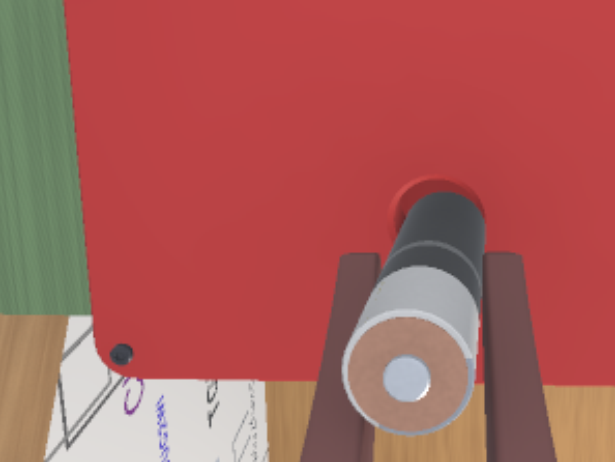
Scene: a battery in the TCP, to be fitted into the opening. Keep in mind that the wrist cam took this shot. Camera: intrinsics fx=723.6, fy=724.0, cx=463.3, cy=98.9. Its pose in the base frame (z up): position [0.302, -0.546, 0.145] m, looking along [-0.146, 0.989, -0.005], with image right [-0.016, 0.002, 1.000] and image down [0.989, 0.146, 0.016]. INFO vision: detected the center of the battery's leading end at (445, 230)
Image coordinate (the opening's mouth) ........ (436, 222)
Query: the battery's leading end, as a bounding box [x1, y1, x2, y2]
[404, 191, 485, 269]
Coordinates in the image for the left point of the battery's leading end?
(404, 225)
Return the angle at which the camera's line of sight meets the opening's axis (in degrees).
20.8 deg
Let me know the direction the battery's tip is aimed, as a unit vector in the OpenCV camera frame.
[0.05, -0.13, 0.99]
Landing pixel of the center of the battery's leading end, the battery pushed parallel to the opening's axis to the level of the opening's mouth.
(445, 225)
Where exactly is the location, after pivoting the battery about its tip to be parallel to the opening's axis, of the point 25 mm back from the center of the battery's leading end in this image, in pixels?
(439, 296)
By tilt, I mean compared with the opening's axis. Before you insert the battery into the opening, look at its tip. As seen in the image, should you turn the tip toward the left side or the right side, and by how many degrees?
The left side, 3.0 degrees
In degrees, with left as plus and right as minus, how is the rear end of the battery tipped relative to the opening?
+3.0°
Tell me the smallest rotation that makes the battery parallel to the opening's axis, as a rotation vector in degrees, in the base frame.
[-3, -1, 4]
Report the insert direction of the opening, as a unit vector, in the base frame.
[-0.33, 0.94, 0.00]
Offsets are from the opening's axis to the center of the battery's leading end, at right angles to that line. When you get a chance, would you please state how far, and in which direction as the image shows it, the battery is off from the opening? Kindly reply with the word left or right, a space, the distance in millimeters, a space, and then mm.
right 1.7 mm
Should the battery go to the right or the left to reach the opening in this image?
The left
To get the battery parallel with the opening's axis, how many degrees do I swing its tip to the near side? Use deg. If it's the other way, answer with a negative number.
+3.4
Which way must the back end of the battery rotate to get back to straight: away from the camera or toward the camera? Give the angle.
Away from the camera, 3.4°
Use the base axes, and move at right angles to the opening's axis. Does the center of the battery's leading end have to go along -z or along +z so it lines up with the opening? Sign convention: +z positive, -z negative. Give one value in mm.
-1.6
